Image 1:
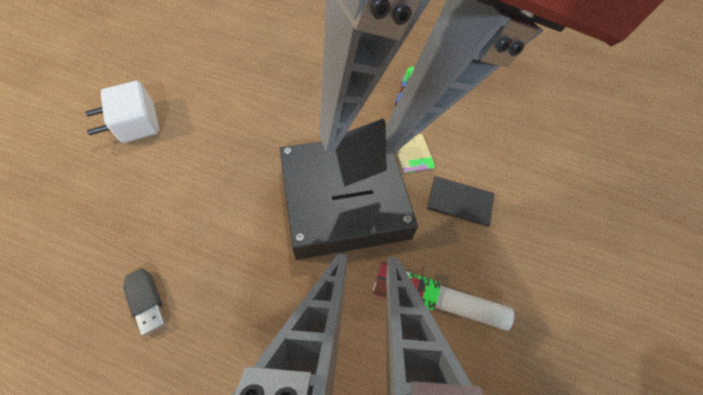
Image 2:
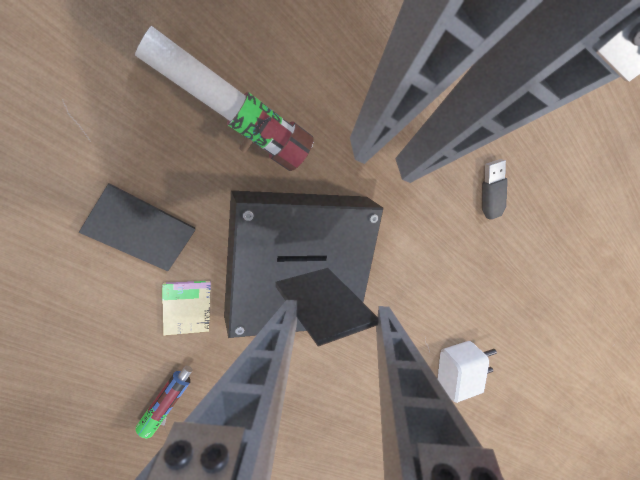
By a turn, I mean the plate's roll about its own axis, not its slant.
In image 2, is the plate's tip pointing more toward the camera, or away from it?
Away
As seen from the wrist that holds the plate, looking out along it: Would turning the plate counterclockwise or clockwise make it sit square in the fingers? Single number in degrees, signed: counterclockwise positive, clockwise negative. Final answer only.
-2
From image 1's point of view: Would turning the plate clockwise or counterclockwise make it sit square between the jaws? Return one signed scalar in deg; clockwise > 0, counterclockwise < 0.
2
